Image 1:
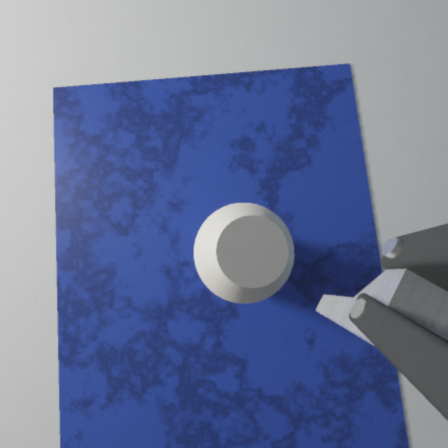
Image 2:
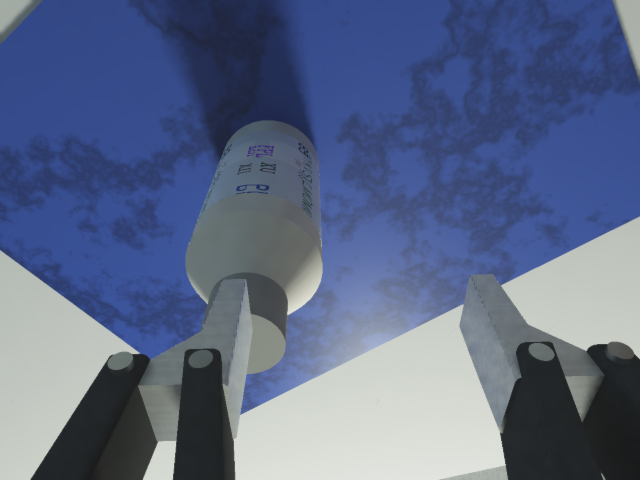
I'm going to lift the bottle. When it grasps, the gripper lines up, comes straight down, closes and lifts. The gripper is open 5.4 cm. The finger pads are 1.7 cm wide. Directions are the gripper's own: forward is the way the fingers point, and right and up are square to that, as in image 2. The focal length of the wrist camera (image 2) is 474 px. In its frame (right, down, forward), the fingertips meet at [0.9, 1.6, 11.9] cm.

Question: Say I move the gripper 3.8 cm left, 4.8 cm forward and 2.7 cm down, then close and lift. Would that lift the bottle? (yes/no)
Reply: yes

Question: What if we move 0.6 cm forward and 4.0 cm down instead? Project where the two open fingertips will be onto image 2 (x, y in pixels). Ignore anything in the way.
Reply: [263, 390] and [438, 387]

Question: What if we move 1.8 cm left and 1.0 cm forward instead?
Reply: [186, 282] and [387, 278]

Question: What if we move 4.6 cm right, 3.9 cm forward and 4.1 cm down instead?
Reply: [397, 315] and [543, 313]

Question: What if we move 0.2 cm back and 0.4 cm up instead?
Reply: [245, 299] and [466, 295]

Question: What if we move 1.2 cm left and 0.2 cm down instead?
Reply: [204, 313] and [416, 309]

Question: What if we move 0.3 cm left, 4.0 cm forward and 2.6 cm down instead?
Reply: [261, 285] and [414, 282]
